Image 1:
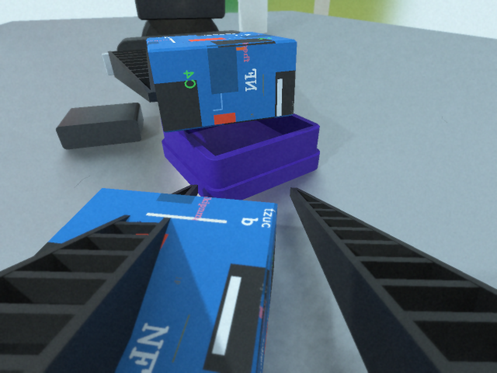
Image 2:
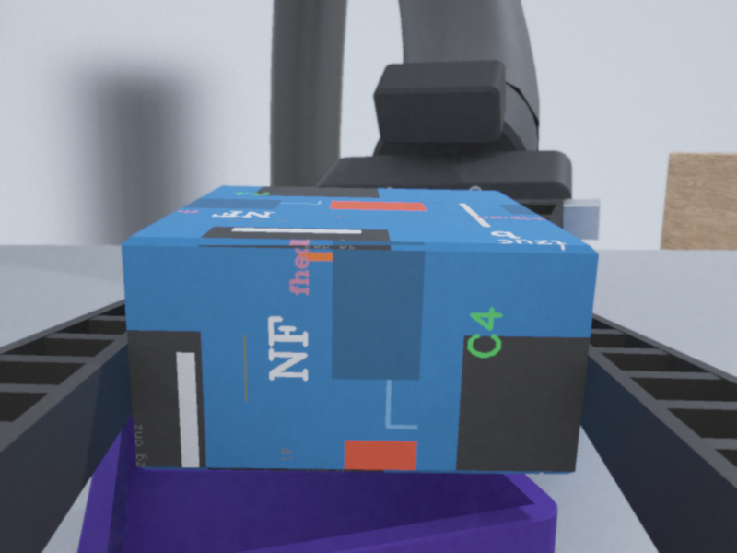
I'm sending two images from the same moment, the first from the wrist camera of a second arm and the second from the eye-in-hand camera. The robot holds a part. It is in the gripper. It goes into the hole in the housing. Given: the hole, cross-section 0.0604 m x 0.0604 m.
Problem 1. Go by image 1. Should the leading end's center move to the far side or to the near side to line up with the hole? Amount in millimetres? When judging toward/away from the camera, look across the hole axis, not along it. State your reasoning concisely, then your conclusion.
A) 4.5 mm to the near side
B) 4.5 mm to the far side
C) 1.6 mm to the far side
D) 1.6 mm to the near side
Image 1: leading end at [218, 106], hole at [236, 120]
Image 2: leading end at [357, 386], hole at [297, 443]
Let g be the gap along the axis, d the offset away from image 1's camera, and s the offset to the right in image 1
s ≈ -9.9 mm
In image 1 it looks 7.4 mm out along the axis: 0.93 g + 0.37 d + 0.01 s = 7.4
In image 2 it looks 9.5 mm out along the axis: 0.91 g - 0.4 d + 0.13 s = 9.5
Solving: g = 9.9 mm, d = -4.5 mm
So: B
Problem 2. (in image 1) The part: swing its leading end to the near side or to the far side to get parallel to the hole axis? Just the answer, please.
far side
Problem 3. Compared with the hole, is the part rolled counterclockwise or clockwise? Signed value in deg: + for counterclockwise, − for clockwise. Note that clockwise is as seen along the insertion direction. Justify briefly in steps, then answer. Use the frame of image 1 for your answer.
Across its leading end, its midline runs from [162, 113] to [269, 100]
Matched to the hole, that would run from [165, 117] to [262, 97]
So it's rolled about 16° clockwise
So: -16
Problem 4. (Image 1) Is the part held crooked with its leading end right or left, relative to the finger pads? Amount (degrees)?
left, 1 degree
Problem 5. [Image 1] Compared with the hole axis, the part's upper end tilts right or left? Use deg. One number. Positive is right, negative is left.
-1
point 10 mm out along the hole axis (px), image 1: [236, 102]
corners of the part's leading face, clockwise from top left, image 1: [159, 99], [253, 89], [290, 115], [166, 132]
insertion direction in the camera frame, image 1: [0.01, 0.82, 0.57]
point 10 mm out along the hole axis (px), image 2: [296, 390]
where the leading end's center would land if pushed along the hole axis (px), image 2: [356, 438]
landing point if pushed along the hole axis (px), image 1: [219, 124]
